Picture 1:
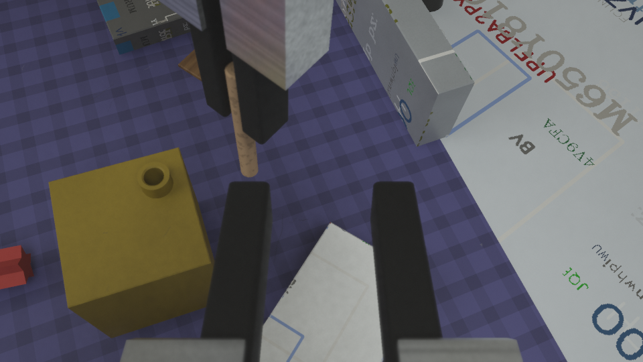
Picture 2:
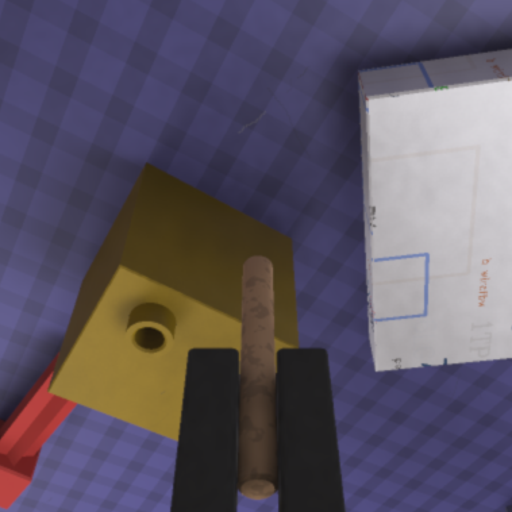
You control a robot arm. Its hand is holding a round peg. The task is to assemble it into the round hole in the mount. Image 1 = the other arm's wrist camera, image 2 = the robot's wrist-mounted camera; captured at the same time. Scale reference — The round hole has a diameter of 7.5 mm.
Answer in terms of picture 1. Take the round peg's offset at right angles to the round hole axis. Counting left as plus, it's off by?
-34.3 mm
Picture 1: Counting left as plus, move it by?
34.3 mm
